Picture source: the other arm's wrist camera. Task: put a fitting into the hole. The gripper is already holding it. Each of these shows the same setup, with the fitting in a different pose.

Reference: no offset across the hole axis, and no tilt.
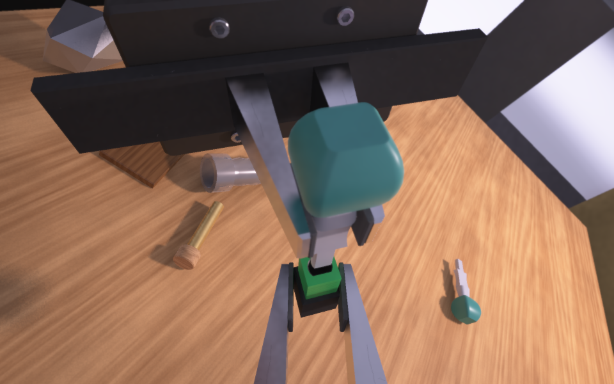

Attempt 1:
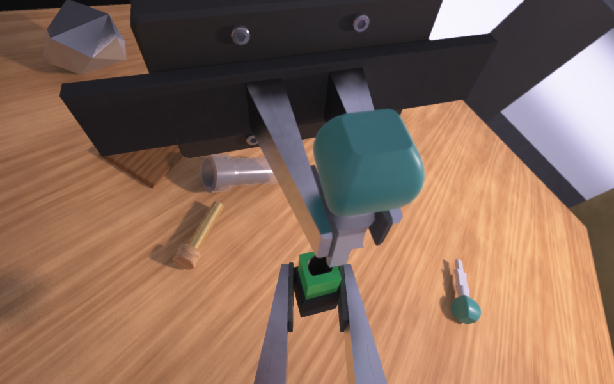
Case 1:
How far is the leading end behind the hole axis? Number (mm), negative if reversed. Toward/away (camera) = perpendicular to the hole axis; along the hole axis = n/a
+2.6
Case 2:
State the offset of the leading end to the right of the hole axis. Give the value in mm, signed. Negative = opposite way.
+4.5
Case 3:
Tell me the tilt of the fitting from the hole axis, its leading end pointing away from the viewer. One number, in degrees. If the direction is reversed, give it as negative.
0
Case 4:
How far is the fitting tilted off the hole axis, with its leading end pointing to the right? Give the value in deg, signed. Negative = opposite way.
0
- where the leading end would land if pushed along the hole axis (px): (335, 262)
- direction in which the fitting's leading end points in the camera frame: [-0.05, 0.56, 0.83]

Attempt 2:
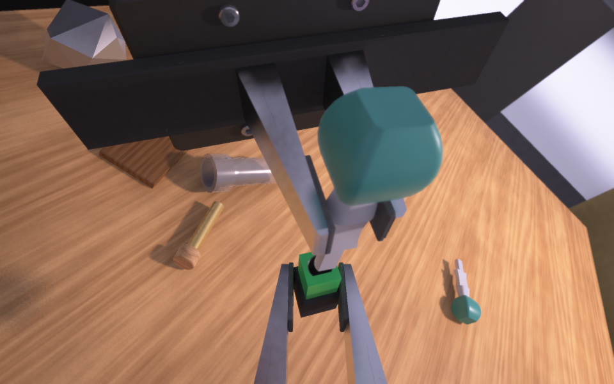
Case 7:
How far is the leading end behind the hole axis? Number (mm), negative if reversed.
-2.2
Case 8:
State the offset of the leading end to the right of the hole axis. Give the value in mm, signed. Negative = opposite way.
+1.3
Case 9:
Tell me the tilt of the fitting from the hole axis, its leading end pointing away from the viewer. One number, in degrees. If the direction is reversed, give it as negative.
-5
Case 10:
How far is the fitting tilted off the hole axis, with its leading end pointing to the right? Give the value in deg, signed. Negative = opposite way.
-5
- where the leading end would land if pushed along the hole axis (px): (322, 273)
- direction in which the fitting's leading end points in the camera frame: [-0.15, 0.61, 0.78]

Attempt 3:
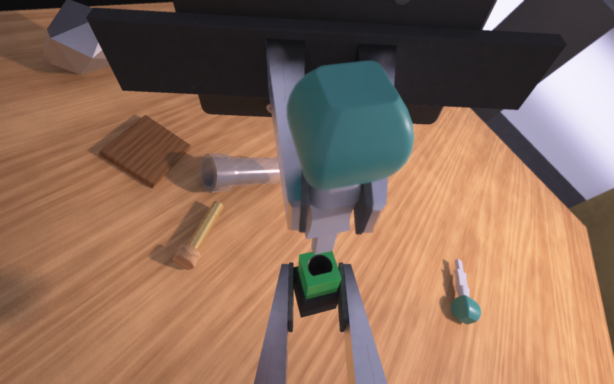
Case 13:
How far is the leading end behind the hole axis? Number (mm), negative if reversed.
+1.1
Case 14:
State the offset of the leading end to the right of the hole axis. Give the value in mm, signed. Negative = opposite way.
-0.6
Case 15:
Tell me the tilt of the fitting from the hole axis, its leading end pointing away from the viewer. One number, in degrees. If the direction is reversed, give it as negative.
0
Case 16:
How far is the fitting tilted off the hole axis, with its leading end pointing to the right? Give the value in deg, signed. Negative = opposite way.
0
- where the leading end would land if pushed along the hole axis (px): (318, 262)
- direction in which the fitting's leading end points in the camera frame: [-0.05, 0.56, 0.83]

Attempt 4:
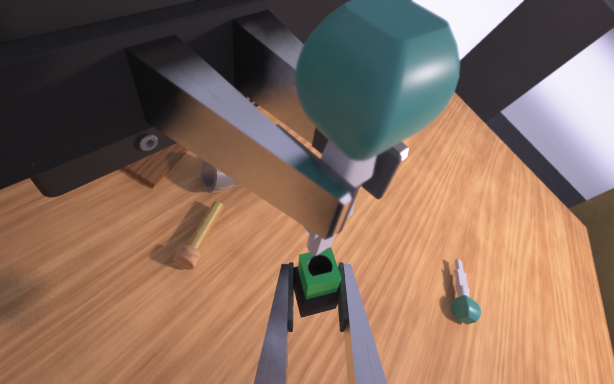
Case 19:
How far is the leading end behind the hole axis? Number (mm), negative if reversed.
-3.8
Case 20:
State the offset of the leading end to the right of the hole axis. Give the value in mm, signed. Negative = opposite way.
-1.4
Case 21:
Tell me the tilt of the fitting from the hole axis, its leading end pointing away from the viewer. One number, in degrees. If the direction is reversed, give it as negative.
-5
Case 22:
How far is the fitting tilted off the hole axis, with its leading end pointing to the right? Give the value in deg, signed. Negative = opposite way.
-4
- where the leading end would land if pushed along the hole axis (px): (313, 276)
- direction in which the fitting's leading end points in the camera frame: [-0.14, 0.62, 0.77]

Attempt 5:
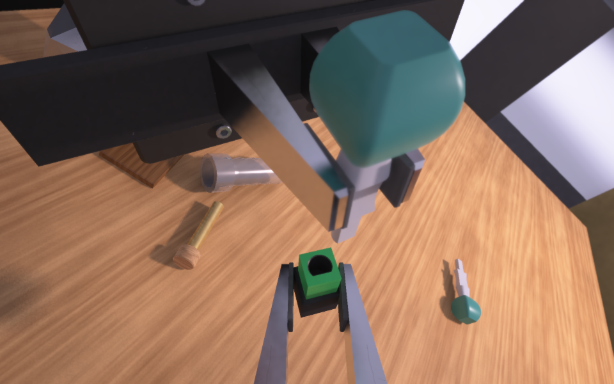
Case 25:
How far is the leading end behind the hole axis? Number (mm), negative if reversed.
+2.6
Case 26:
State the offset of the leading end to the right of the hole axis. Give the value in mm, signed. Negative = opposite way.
+4.0
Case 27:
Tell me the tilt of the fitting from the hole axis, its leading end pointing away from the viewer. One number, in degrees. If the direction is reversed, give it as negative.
+1
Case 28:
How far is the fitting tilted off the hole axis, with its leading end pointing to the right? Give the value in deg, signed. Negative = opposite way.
+1
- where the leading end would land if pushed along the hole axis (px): (334, 262)
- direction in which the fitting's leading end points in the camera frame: [-0.04, 0.55, 0.83]

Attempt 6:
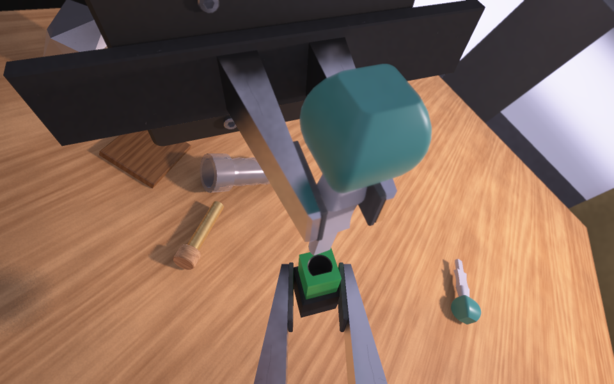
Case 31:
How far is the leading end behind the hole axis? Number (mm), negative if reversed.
+1.2
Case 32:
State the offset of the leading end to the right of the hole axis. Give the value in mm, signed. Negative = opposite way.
-1.4
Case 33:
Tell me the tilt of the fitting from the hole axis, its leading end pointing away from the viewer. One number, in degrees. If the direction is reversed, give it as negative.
-1
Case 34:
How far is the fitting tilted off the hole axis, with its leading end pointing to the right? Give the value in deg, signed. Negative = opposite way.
-4
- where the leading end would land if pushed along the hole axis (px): (316, 261)
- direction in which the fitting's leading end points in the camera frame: [-0.13, 0.56, 0.82]
